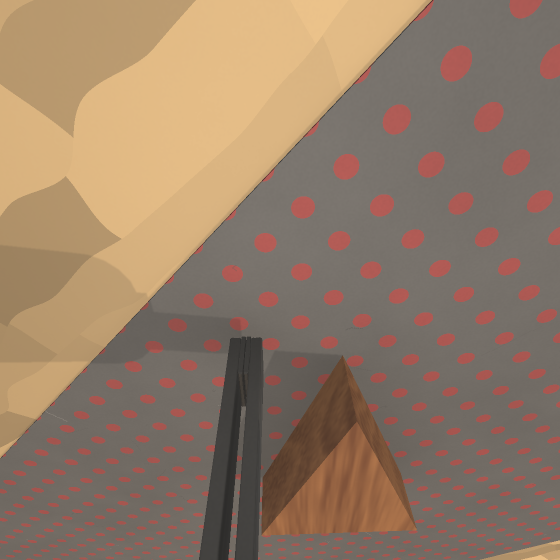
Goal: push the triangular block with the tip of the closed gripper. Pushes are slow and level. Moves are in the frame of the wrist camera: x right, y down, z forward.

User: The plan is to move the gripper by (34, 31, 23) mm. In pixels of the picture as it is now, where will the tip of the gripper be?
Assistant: (336, 415)

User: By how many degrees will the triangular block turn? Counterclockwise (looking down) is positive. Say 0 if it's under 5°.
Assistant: -15

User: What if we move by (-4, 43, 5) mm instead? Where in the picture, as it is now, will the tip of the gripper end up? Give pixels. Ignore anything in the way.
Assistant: (238, 469)

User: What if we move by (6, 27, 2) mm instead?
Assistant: (264, 429)
